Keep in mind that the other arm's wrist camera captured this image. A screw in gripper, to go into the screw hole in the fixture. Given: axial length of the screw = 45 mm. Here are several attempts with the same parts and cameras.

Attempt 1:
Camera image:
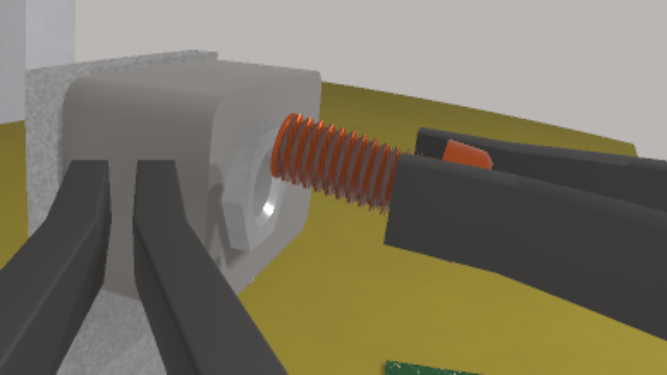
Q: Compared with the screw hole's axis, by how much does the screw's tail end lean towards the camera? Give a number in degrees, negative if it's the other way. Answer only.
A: -3.1
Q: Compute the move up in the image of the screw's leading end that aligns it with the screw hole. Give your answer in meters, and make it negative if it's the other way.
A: -0.0108

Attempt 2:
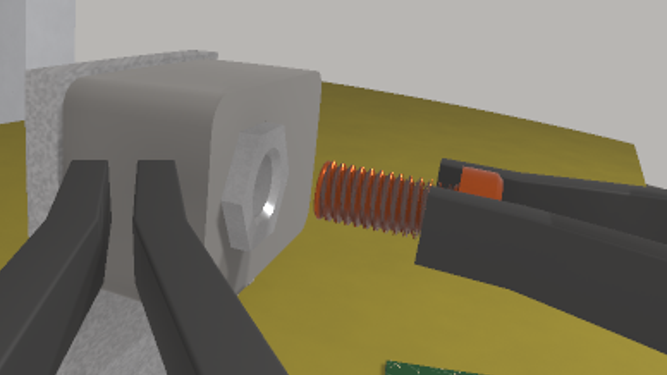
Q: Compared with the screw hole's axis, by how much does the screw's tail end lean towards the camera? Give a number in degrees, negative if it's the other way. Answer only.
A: 0.0
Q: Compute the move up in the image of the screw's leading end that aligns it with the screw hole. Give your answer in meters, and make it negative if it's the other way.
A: -0.0021

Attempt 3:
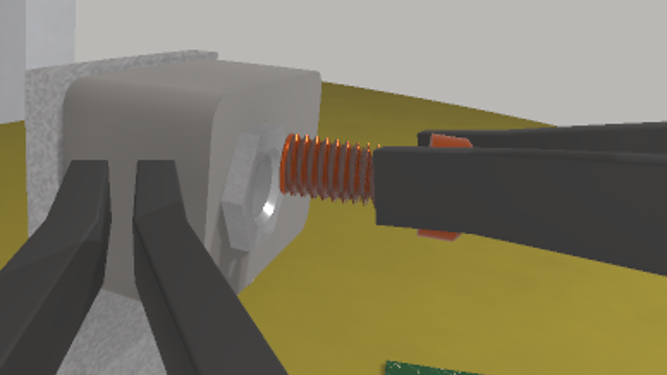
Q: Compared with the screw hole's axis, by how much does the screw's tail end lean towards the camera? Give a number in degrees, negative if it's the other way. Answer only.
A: -6.1
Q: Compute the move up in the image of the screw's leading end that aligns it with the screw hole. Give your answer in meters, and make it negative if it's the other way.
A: -0.0068

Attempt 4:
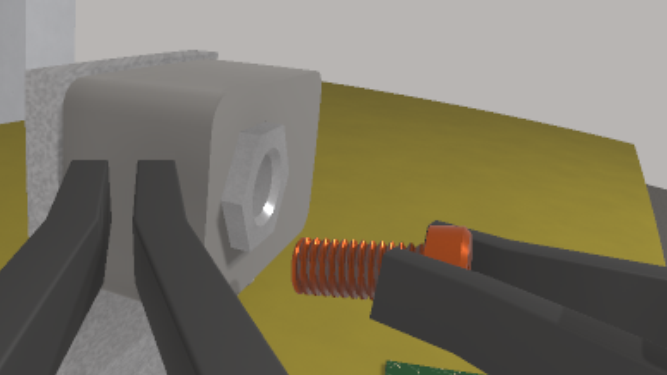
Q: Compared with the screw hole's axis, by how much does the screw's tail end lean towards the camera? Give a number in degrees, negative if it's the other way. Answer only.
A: 4.9
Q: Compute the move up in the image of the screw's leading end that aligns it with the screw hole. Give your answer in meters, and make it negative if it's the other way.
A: 0.0187

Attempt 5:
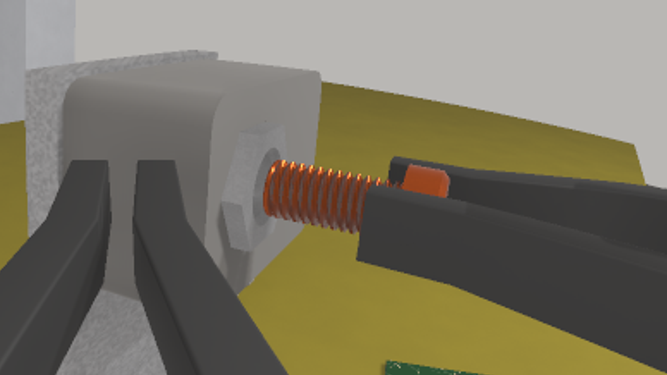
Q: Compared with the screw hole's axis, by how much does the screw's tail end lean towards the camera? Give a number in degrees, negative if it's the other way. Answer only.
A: 0.1
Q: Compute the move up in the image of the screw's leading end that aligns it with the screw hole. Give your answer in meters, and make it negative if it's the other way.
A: -0.0001

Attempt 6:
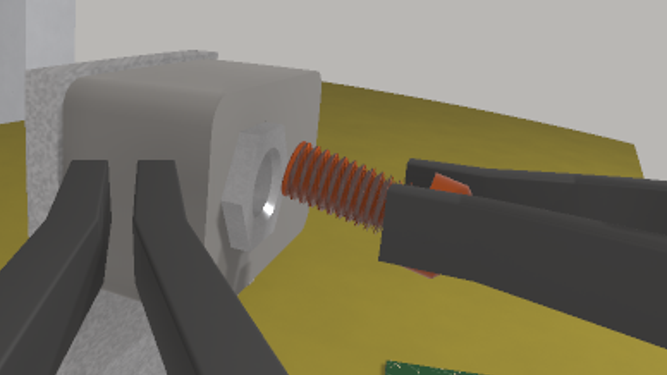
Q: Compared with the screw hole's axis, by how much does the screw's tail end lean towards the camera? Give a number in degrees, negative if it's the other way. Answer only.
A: -3.7
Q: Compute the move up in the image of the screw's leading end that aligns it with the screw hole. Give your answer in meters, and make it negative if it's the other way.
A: -0.0062

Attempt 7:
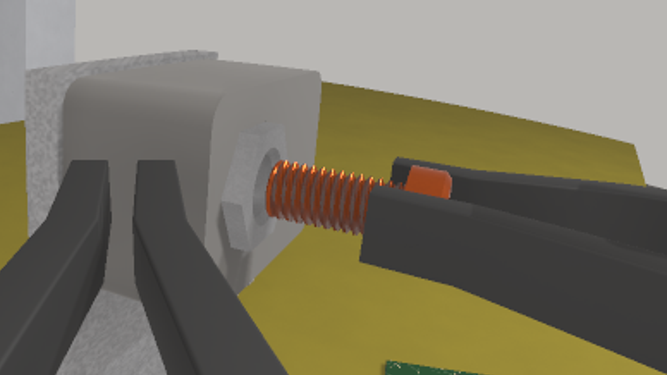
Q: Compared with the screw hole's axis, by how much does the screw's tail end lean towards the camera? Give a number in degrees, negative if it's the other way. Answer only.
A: 0.0
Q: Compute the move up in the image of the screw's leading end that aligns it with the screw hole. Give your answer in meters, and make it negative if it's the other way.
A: 0.0000

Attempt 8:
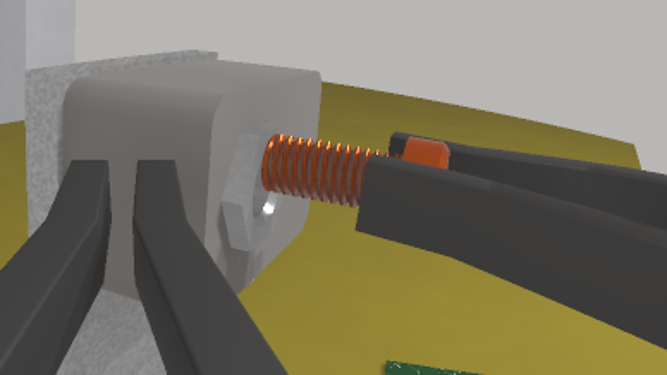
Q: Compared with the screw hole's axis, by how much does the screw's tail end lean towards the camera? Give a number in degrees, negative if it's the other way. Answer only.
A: -0.6
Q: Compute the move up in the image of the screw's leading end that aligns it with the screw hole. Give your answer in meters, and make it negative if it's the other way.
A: -0.0066
